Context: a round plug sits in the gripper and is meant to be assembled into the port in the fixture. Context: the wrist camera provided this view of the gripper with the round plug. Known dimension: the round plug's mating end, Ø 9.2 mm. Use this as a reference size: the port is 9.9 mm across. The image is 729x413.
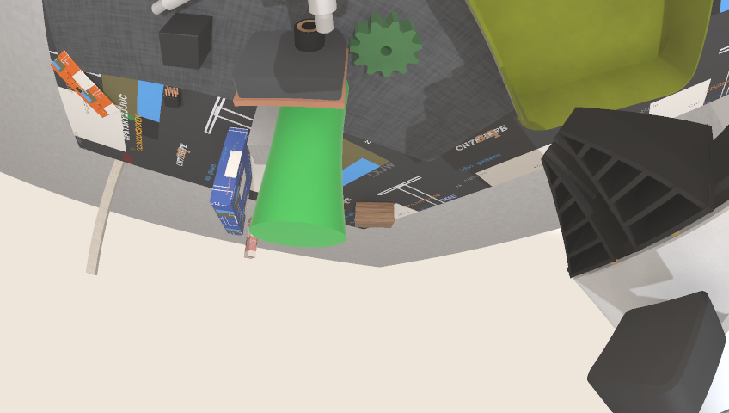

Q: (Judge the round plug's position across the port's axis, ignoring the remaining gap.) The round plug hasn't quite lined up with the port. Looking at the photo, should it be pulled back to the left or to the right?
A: It should be pulled back to the left.
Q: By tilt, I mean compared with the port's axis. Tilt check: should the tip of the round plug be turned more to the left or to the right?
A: left
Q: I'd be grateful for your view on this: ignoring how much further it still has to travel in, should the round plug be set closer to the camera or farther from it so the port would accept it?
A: farther
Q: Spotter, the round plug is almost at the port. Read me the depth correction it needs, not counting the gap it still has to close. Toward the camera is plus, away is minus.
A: -10.5 mm
